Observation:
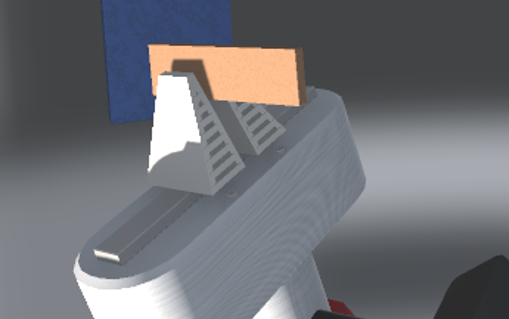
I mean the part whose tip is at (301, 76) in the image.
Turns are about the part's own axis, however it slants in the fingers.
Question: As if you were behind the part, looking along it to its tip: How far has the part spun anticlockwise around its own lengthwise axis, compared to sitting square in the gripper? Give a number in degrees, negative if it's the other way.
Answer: 17
